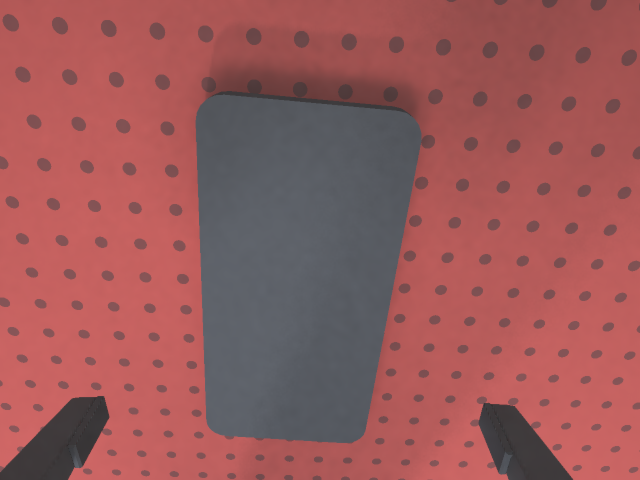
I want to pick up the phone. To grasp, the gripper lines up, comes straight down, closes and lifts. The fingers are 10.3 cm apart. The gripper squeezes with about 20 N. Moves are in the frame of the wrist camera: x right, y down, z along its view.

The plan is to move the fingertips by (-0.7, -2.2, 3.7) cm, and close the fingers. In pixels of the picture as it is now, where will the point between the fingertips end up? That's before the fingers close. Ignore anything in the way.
(281, 308)

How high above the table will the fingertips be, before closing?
1.9 cm

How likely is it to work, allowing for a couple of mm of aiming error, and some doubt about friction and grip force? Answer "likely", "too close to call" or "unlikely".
unlikely
